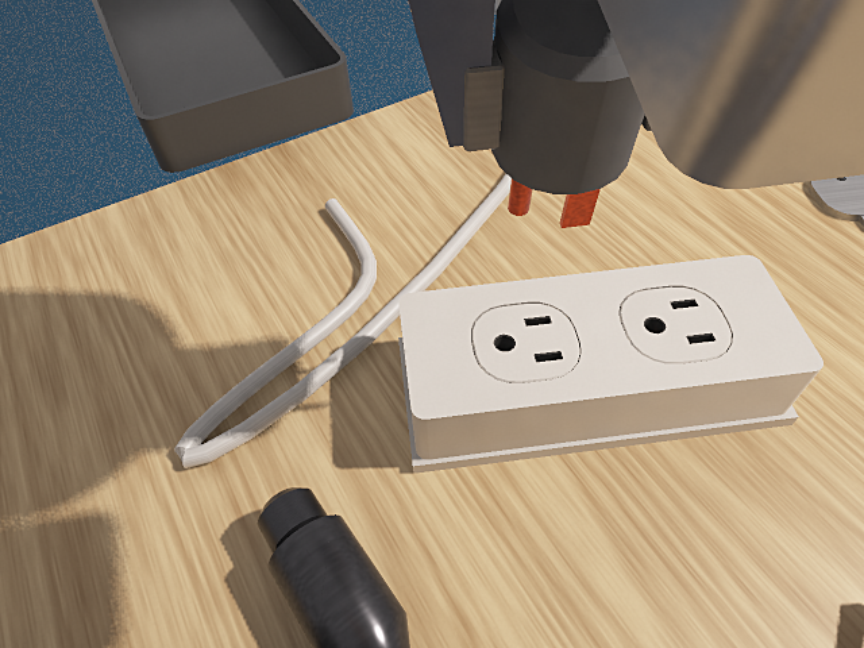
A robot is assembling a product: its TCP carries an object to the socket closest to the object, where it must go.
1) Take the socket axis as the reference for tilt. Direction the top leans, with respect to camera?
Toward the camera.

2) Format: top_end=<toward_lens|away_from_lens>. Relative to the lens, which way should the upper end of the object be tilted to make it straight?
top_end=away_from_lens

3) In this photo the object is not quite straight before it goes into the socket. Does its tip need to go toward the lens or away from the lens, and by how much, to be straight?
Toward the lens, 6.1°

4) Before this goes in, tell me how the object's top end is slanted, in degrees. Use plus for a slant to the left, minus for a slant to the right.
-2.2°

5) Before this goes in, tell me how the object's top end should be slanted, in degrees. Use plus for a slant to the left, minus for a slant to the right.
+2.2°

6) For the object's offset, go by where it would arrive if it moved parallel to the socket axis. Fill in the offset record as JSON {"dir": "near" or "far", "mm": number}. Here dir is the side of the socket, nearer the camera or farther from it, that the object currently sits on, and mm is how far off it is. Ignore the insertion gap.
{"dir": "far", "mm": 1}

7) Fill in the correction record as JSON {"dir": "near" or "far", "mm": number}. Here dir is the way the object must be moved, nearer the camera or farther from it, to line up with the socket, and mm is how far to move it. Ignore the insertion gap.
{"dir": "near", "mm": 1}

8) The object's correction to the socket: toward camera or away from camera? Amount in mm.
Toward camera, 1 mm.
